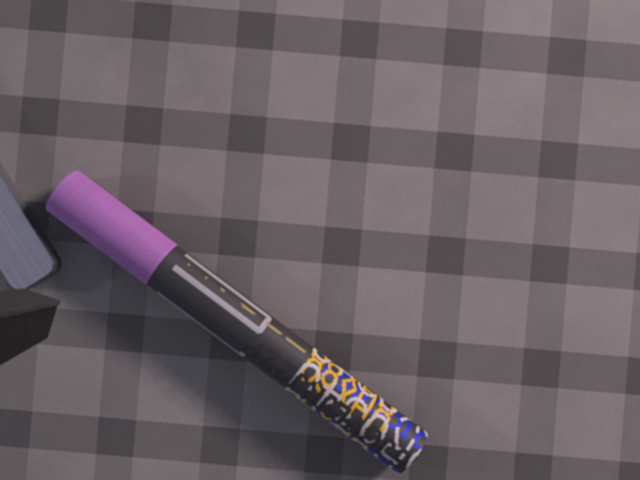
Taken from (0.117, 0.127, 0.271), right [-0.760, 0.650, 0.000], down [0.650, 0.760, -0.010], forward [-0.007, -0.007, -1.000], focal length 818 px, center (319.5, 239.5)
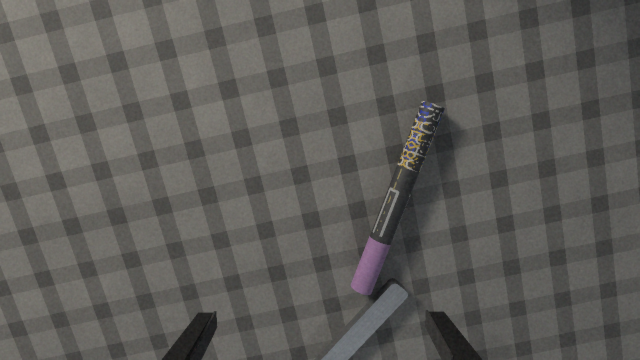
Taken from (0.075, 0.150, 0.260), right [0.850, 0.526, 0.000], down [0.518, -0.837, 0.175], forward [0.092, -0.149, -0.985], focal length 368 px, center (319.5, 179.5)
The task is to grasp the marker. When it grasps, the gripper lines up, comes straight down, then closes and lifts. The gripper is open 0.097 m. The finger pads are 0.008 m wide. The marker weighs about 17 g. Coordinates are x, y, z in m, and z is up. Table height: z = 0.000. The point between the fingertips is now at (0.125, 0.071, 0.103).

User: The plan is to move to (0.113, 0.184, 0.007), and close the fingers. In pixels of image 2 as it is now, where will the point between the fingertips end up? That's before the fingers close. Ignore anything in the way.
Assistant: (394, 101)

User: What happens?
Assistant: A finger catches its edge, and pushes it aside.
